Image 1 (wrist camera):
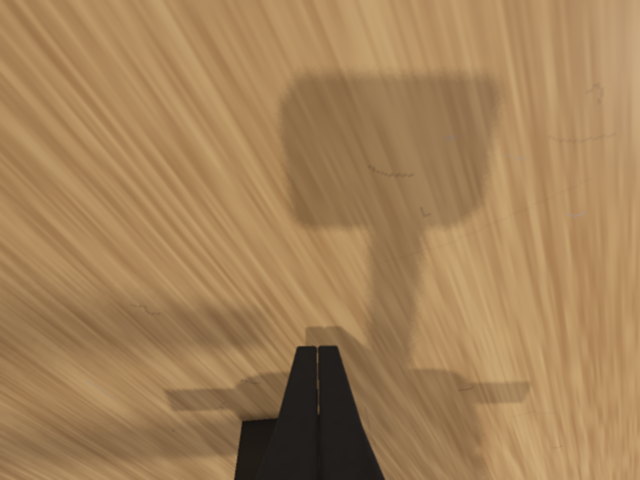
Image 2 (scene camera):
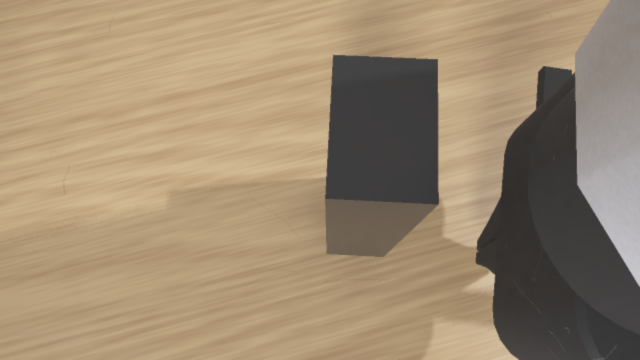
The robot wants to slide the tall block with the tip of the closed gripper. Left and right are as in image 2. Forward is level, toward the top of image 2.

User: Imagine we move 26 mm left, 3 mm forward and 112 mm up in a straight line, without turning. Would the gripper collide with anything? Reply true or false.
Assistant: false
